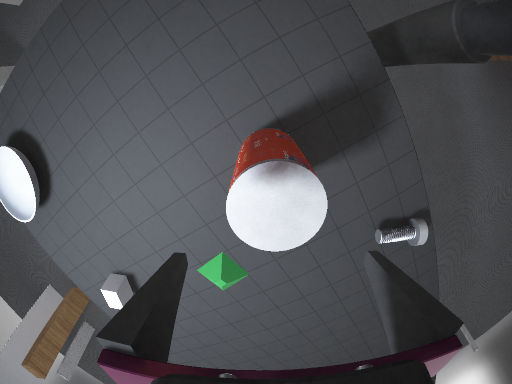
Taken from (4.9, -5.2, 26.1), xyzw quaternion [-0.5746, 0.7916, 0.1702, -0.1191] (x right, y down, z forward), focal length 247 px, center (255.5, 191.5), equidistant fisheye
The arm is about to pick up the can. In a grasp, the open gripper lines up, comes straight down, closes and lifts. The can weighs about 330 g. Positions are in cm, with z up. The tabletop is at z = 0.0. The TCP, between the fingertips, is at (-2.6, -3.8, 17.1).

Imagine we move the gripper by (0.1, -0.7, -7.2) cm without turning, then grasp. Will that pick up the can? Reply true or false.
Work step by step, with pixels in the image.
Open fingertips: (218, 191) and (337, 191)
Their height above the table: 9.8 cm
Way in: clear.
The fingers overlap it by 2.4 cm from their tips.
Width at the pads: 6.5 cm
Once gripped, the pads press on it head-on.
Weight: about 330 g
Center of mass: (272, 177), 0.3 cm horizontally from the middle of where it's gripped
The pads can hold that.
Answer: true
